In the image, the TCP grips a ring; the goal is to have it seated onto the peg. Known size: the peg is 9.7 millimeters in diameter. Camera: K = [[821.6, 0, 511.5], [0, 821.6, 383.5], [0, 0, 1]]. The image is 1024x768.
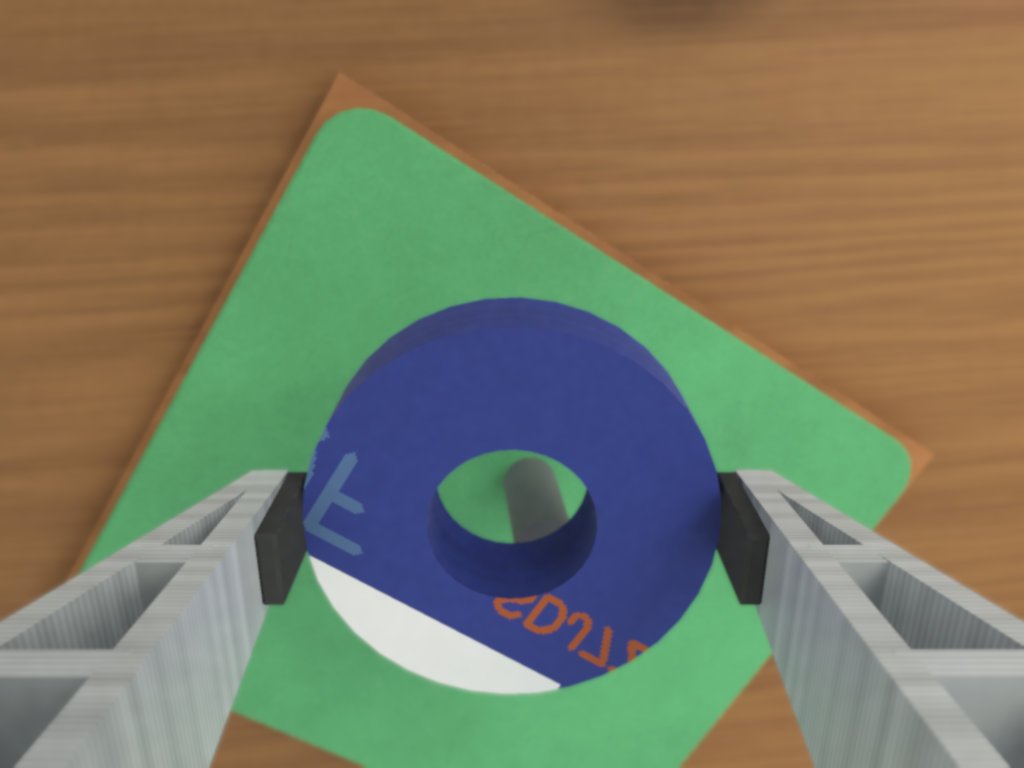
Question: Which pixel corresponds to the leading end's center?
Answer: (511, 477)

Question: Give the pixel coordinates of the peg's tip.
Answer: (546, 548)

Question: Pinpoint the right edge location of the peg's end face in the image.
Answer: (576, 541)

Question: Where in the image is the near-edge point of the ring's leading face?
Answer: (470, 301)

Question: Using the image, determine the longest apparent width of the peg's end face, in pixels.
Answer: 62

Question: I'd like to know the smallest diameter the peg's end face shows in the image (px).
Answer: 54

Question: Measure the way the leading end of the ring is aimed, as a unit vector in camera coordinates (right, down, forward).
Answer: [0.00, -0.36, 0.93]

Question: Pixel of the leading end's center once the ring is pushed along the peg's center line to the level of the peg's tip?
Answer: (504, 440)

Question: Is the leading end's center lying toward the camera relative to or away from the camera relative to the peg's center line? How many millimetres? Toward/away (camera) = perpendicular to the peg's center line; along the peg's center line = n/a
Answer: 19 mm toward

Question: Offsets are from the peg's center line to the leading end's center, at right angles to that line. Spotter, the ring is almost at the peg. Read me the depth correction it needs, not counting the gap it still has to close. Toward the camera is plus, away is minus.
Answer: -19 mm

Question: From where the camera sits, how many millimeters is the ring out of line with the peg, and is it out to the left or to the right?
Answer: 3 mm, to the left

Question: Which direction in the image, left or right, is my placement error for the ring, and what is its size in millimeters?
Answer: Left, 3 mm

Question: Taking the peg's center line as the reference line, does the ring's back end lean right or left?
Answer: left

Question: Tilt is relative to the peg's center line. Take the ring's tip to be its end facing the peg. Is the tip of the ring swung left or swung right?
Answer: It's swung right.

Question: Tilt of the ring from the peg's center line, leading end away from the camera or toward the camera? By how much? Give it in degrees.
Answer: 1 degree toward
